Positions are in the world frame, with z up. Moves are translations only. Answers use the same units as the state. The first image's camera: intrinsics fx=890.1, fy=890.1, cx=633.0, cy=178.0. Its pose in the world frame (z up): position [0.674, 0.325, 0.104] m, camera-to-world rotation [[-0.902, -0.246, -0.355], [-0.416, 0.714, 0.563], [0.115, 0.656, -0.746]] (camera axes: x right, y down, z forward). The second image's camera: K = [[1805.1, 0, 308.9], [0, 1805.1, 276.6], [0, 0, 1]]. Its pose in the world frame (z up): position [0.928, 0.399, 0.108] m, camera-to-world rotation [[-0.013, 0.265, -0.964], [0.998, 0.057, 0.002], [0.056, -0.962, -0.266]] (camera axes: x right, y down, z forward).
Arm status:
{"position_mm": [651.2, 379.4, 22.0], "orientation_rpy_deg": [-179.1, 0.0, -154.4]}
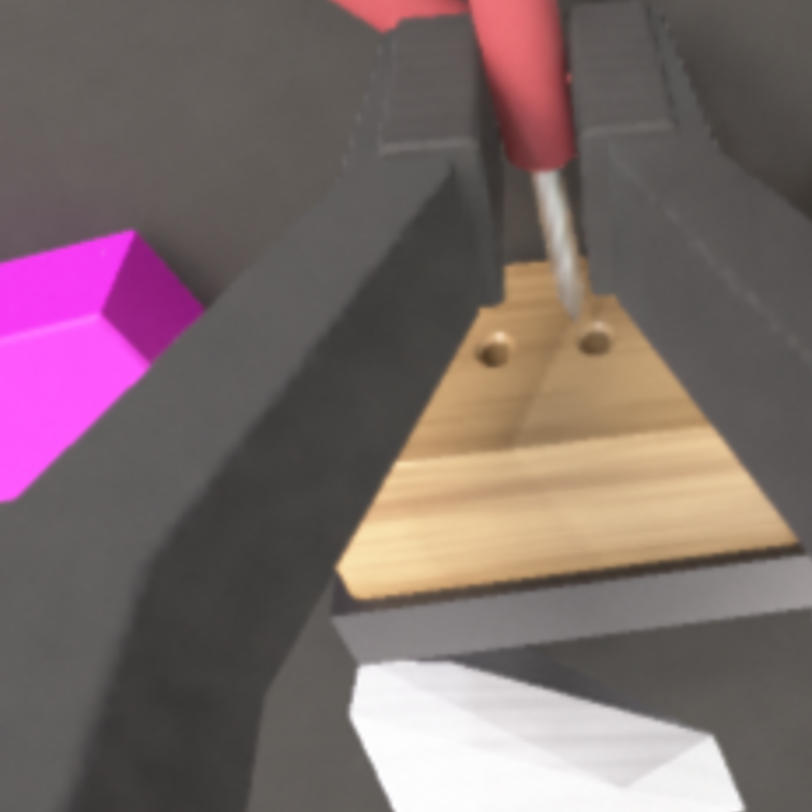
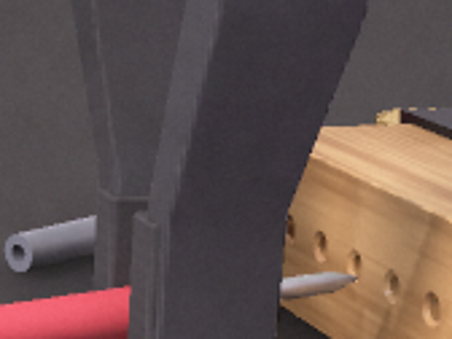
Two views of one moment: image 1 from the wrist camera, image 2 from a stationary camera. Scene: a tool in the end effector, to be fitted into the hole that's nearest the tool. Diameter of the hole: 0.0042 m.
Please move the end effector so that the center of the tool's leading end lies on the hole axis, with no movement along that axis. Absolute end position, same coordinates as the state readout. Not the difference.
[649.1, 378.4, 19.2]
